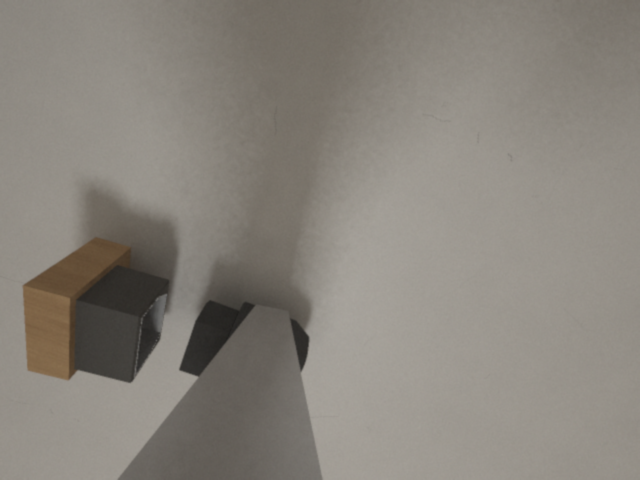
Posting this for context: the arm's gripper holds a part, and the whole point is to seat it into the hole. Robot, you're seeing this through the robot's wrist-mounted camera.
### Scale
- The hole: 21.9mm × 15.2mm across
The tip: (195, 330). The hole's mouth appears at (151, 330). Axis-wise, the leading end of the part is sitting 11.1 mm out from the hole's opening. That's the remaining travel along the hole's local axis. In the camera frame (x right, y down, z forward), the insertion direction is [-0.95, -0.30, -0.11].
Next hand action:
Swing the part's tail end 4° toward the top of the picture and 3° nearer to the camera, pivoting on its tip. Move the part 3 mm toward the bottom of the picture and 6 mm nearer to the camera. Then push it straight in.
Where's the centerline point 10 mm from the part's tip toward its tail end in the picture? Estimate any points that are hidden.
(225, 341)
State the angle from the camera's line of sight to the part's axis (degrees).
84°
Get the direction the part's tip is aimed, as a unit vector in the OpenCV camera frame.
[-0.92, -0.38, -0.13]
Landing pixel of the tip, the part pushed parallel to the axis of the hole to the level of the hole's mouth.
(160, 321)
